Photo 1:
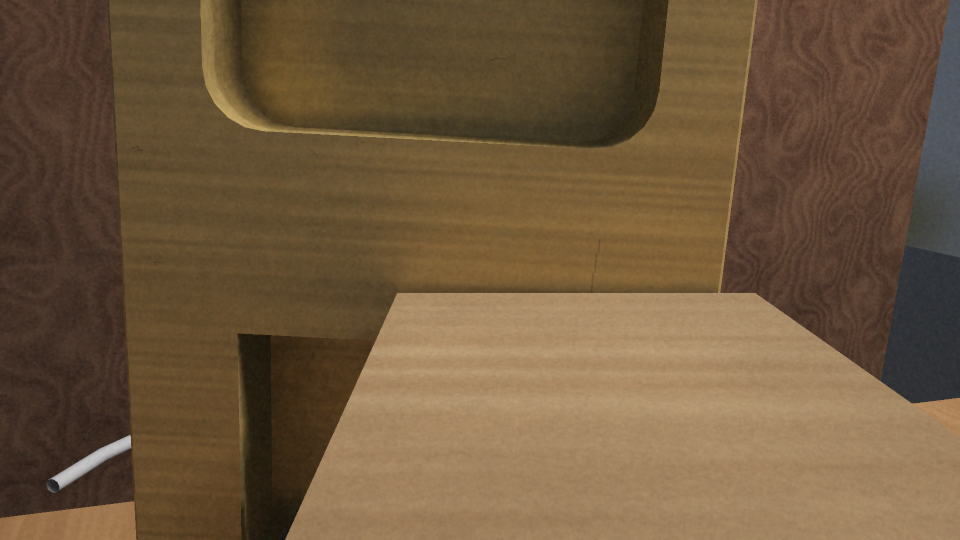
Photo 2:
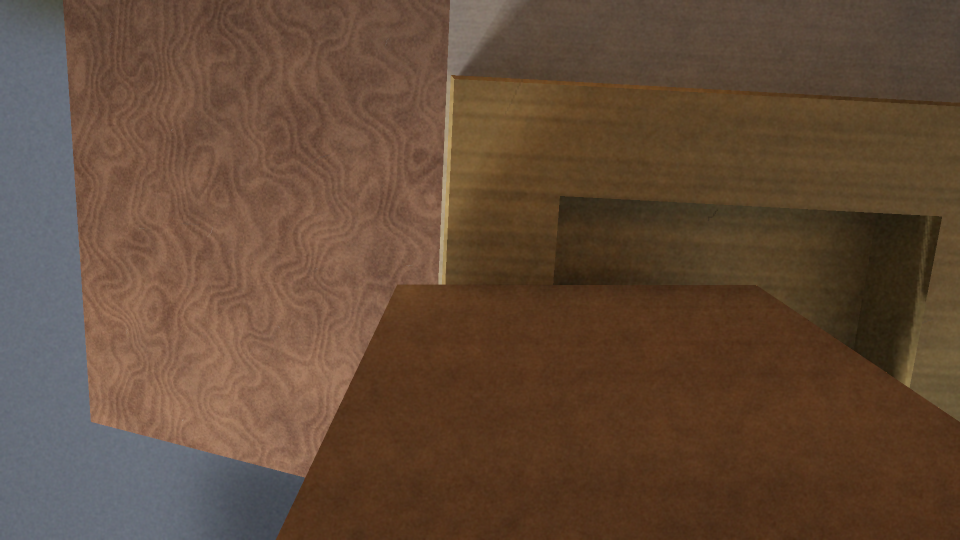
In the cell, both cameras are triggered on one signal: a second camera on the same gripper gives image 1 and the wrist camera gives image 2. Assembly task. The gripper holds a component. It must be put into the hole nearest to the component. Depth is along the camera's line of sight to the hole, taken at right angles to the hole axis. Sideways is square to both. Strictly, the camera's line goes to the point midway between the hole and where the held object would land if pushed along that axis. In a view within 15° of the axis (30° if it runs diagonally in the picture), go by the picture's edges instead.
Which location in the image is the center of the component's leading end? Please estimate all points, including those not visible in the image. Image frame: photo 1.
[572, 413]
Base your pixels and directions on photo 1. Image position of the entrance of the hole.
[416, 468]
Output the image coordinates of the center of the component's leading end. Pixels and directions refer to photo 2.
[572, 405]
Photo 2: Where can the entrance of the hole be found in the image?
[733, 342]
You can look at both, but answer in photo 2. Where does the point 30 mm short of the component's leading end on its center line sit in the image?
[601, 506]
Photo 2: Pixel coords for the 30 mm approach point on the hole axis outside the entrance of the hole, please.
[816, 423]
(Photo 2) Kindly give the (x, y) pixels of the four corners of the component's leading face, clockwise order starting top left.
[400, 286], [751, 287], [733, 516], [406, 516]
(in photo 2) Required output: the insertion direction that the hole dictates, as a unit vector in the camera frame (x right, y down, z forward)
[0.01, -0.22, 0.98]
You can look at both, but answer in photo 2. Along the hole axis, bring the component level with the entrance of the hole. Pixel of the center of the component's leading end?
[571, 402]
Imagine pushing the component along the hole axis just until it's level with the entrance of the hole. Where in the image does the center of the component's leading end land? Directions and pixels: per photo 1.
[571, 410]
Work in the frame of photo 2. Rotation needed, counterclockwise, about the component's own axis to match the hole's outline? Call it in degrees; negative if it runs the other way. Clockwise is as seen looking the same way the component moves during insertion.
-3
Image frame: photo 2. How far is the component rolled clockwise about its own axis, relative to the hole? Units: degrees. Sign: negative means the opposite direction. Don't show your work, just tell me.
-3
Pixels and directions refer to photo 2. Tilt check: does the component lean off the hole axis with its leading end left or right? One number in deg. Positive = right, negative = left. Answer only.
0
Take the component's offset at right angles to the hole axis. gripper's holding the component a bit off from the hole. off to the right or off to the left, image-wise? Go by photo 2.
to the left
